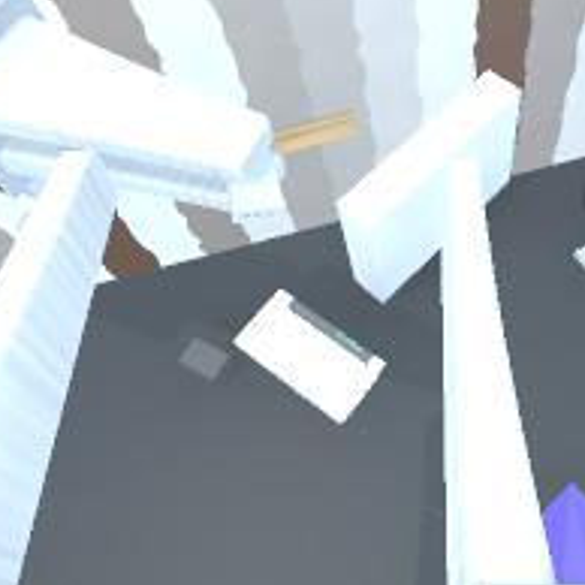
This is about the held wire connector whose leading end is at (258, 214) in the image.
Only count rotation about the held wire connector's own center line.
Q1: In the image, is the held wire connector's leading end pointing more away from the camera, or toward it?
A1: toward

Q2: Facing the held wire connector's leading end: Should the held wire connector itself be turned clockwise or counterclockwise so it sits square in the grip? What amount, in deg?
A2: counterclockwise, 18°
